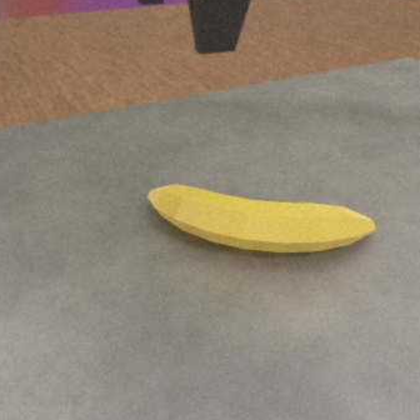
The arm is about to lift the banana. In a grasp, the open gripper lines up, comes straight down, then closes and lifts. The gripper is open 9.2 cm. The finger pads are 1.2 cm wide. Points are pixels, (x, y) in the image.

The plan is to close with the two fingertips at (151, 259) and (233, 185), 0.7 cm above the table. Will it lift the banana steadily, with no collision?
Yes.
